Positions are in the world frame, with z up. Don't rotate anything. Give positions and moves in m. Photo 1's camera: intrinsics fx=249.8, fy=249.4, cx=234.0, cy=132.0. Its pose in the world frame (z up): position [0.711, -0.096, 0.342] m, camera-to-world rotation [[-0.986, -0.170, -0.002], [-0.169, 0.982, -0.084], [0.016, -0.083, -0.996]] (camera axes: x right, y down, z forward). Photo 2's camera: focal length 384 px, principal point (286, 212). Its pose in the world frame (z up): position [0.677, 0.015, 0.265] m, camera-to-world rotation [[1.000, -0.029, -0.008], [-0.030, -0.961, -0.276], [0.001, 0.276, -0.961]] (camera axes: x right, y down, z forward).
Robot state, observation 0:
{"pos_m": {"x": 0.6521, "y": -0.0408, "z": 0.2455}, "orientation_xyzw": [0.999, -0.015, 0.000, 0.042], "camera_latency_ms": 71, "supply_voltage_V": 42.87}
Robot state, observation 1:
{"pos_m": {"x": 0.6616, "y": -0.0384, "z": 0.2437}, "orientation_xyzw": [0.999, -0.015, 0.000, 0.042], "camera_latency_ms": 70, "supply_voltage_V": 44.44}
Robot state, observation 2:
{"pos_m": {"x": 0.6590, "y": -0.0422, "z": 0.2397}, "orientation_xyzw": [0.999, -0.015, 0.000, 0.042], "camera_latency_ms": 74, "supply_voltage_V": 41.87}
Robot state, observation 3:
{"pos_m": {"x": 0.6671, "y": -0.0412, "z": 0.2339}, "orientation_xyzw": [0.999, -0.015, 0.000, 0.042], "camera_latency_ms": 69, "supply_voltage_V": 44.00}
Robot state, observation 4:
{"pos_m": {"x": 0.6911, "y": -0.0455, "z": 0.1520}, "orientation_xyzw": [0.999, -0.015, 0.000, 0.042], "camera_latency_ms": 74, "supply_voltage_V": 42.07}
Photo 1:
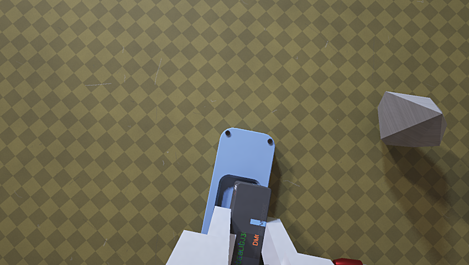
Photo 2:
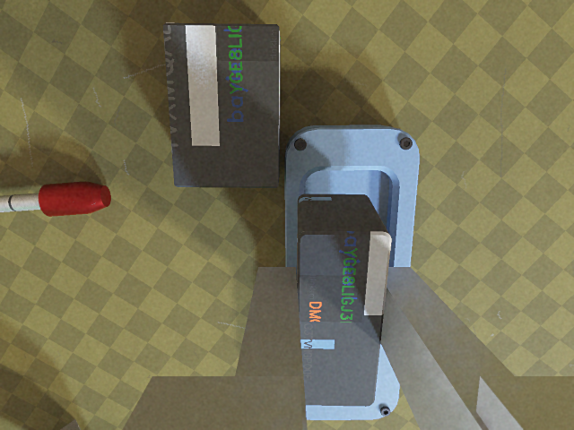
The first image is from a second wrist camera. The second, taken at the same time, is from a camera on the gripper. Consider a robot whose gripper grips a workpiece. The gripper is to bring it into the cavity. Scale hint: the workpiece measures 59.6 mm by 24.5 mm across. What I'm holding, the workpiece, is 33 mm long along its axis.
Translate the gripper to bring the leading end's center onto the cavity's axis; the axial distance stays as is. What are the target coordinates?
{"x": 0.6978, "y": -0.0433, "z": 0.1520}

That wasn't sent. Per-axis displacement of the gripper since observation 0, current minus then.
{"x": 0.0390, "y": -0.0047, "z": -0.0935}

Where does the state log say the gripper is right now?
{"x": 0.6911, "y": -0.0455, "z": 0.1520}

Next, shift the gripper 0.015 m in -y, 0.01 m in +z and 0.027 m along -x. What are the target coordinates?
{"x": 0.6641, "y": -0.0605, "z": 0.1620}
